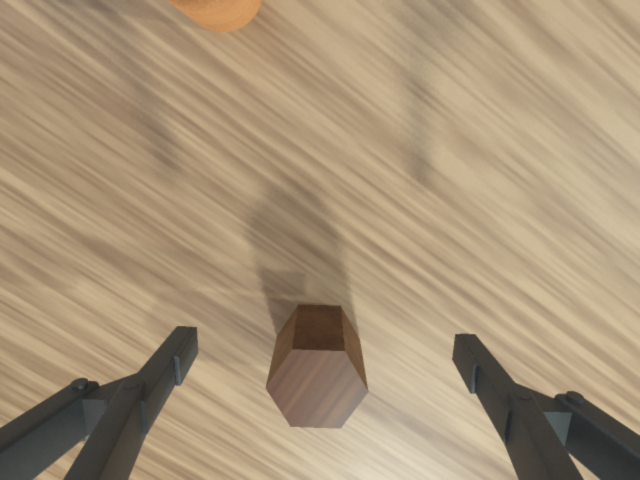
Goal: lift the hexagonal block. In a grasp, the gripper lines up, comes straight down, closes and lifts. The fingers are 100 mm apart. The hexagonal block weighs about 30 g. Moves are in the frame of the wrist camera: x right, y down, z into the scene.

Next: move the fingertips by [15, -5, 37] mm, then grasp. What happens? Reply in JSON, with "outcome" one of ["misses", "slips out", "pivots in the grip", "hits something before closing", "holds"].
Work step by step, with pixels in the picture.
Open fingertips: [251, 310] and [460, 316]
Their height above the table: 8 mm
Way in: clear.
The fingers overlap it by 35 mm from their tips.
They meet a corner or a slope.
That's too steep for friction to hold.
Answer: {"outcome": "slips out"}

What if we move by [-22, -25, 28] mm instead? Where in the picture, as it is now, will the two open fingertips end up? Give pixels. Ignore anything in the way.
[167, 270] and [385, 276]

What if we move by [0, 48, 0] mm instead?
[198, 461] and [453, 468]

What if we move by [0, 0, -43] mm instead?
[156, 374] and [499, 383]
